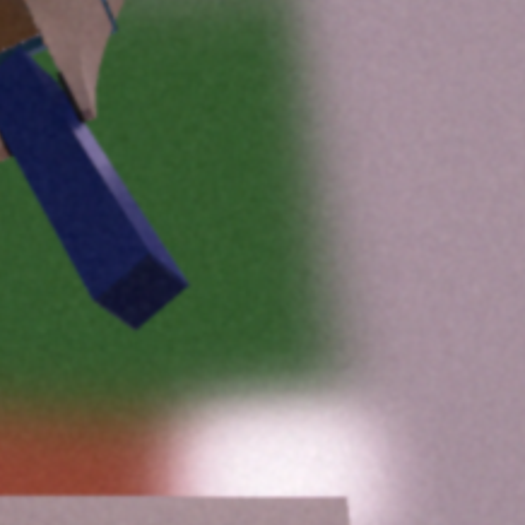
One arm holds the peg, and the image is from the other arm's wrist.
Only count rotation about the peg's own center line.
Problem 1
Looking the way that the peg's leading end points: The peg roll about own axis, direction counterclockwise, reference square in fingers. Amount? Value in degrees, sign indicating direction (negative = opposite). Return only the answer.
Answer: -18

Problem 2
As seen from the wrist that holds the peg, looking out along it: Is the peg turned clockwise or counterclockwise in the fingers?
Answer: Clockwise

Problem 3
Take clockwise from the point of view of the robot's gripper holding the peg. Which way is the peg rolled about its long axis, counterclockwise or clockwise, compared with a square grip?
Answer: Clockwise

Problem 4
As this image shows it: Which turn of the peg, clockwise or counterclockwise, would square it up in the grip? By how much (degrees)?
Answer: 18 deg clockwise
